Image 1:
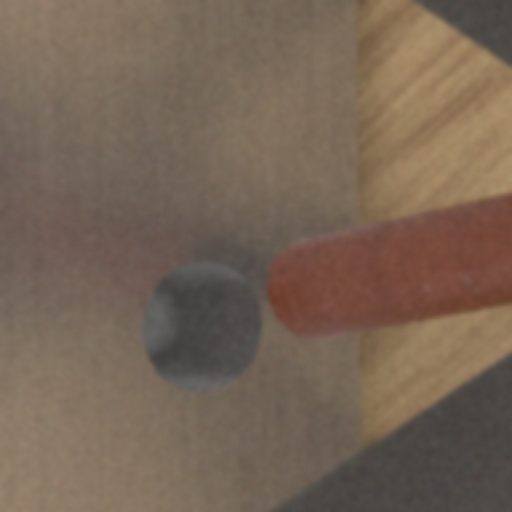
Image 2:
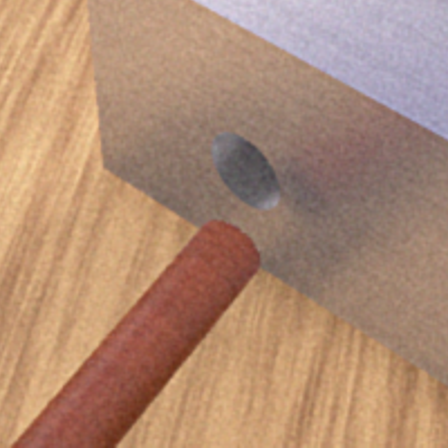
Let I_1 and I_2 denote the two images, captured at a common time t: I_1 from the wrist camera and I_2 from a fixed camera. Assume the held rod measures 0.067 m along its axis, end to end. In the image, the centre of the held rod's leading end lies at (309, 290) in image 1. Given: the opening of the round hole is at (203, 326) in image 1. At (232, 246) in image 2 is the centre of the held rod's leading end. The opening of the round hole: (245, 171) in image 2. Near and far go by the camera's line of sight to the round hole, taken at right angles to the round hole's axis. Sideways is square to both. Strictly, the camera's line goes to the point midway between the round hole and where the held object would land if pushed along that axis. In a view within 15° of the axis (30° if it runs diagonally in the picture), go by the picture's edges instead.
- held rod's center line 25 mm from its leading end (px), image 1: (474, 256)
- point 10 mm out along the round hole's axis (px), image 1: (265, 331)
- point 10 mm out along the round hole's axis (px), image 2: (196, 211)
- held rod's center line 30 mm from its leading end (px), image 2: (103, 399)
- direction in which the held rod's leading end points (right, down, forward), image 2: [0.47, -0.51, 0.72]
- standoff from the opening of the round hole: 7.0 mm
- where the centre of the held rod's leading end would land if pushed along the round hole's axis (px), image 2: (264, 217)
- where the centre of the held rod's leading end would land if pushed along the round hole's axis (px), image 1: (266, 288)

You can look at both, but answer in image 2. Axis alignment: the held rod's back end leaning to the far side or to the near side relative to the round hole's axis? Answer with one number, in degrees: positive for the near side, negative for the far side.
5

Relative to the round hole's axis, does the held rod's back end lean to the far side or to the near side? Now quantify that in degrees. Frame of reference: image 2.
near side, 5°

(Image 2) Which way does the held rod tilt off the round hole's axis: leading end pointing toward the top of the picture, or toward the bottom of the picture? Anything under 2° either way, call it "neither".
up

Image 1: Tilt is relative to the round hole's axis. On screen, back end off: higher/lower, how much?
Higher, 9°

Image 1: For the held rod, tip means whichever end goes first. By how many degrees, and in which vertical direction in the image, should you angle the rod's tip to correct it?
9° up
